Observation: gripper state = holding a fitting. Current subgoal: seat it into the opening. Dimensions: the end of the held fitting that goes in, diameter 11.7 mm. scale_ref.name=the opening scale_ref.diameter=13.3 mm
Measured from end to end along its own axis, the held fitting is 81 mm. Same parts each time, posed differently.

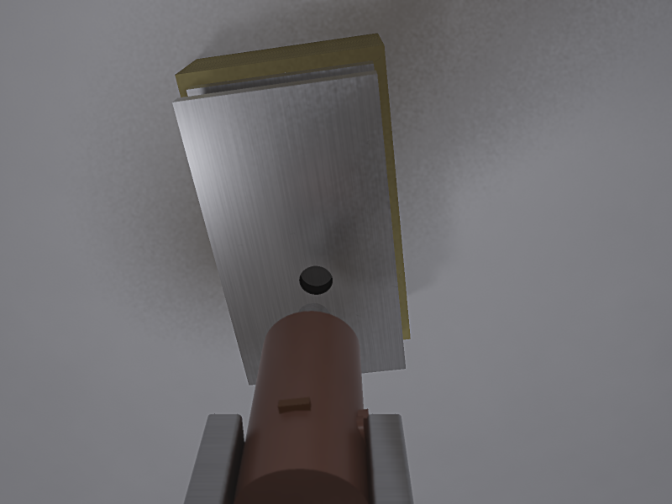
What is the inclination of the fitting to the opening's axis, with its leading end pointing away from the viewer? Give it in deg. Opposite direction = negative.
0
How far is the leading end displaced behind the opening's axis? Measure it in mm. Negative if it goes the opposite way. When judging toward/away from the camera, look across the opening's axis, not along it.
-0.2
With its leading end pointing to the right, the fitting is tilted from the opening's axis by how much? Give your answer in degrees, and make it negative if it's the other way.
0

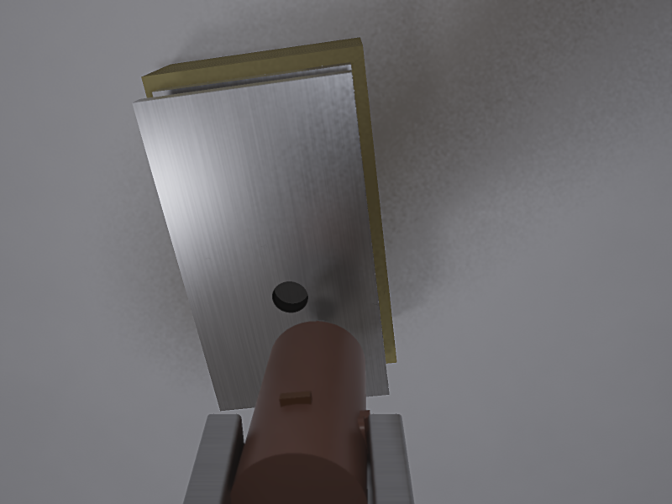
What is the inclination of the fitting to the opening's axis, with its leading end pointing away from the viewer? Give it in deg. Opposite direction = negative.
+4
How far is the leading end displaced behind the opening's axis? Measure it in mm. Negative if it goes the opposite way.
+8.8
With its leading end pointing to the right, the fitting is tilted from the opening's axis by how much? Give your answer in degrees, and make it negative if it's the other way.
+2

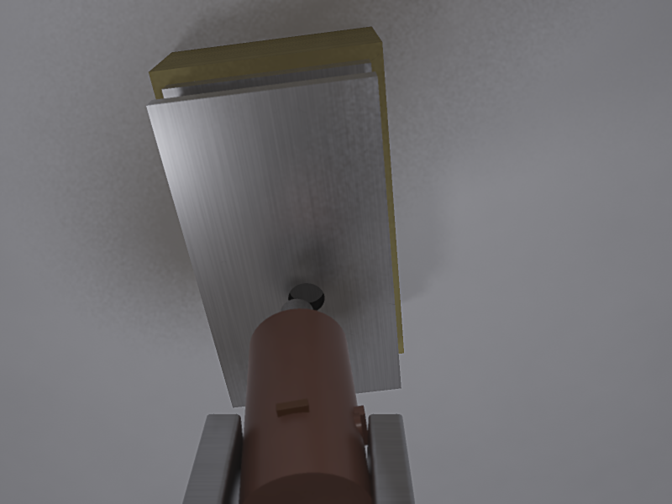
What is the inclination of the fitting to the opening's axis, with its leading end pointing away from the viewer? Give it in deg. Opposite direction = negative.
0
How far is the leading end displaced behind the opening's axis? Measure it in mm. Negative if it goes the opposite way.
+1.0
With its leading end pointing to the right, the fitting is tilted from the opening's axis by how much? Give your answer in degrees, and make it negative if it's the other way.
-3

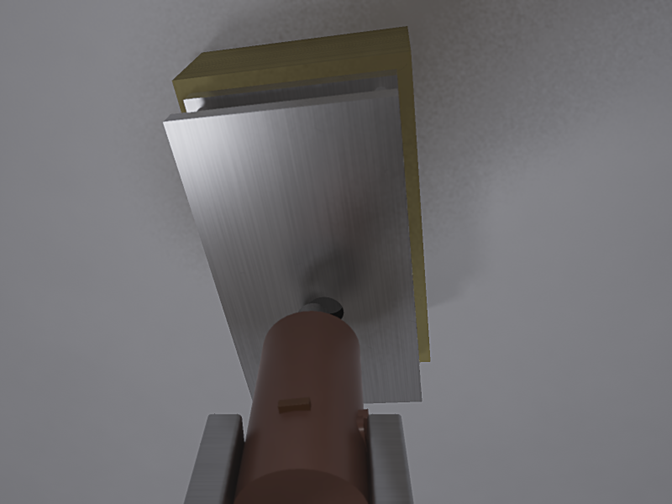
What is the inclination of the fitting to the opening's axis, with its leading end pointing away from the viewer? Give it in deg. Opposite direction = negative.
+6
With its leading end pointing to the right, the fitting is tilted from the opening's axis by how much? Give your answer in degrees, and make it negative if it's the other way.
-4

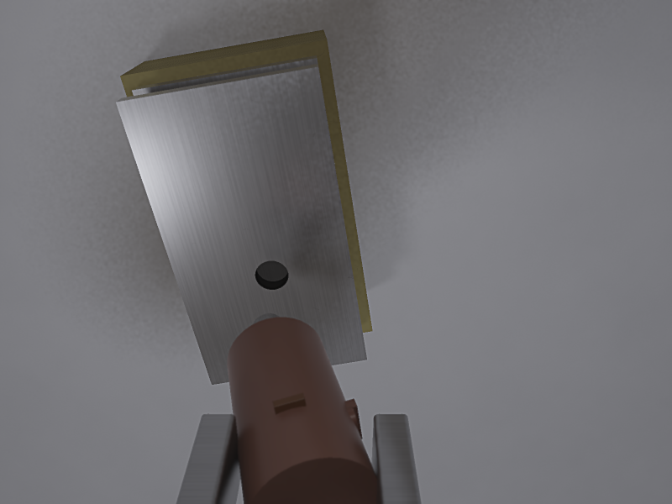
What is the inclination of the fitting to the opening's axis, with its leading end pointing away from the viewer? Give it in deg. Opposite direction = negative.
+4
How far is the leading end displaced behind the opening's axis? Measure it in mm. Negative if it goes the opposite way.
+4.6
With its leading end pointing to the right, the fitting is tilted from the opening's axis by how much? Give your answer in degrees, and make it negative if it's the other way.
-11

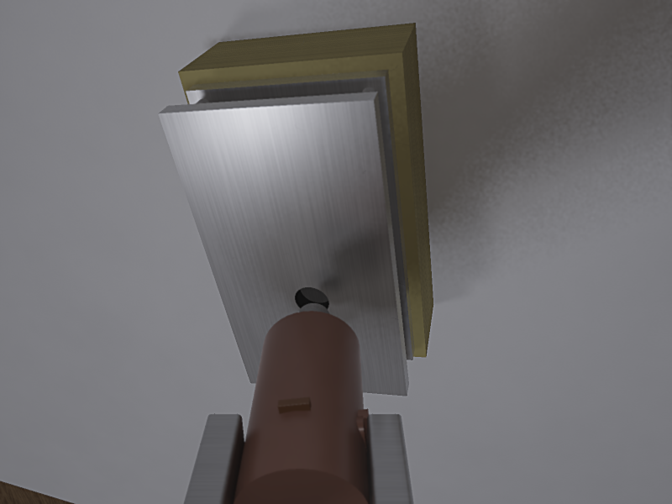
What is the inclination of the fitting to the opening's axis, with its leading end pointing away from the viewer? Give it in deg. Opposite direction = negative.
+12
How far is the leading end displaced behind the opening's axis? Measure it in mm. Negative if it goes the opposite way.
-3.2
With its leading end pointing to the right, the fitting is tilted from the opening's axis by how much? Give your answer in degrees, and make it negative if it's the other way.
-10

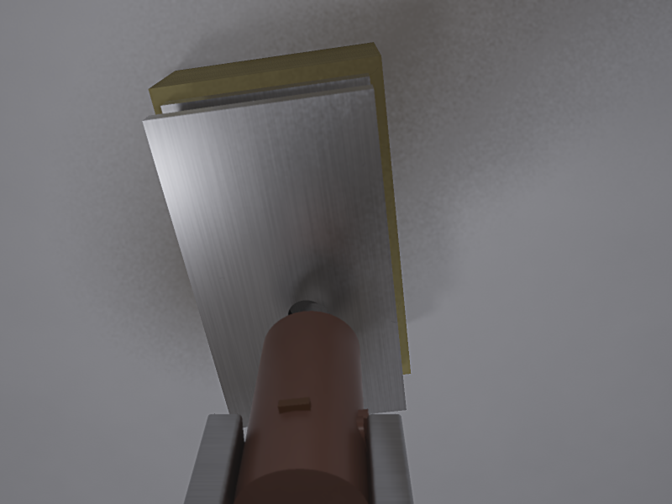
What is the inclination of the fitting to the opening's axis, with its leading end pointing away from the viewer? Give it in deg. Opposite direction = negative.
-1
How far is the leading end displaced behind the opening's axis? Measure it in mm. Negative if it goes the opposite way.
-0.3
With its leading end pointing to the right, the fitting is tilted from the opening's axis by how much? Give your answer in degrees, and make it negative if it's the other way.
0

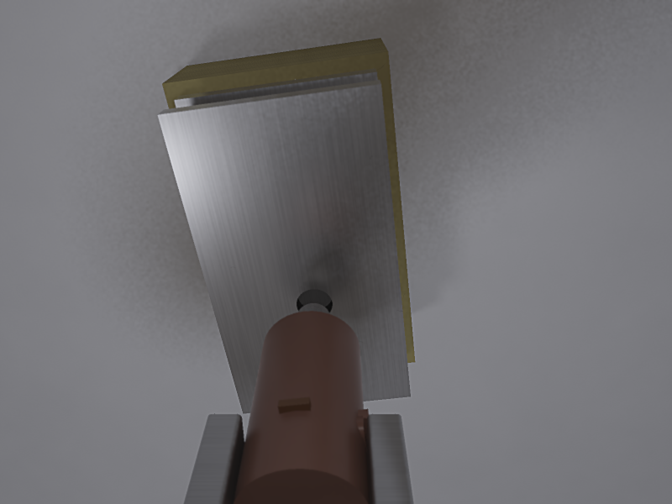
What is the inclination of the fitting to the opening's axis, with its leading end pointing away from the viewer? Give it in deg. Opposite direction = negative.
0
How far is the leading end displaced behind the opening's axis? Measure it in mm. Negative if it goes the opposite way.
0.0
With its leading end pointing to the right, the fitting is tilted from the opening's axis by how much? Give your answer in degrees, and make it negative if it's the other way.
0
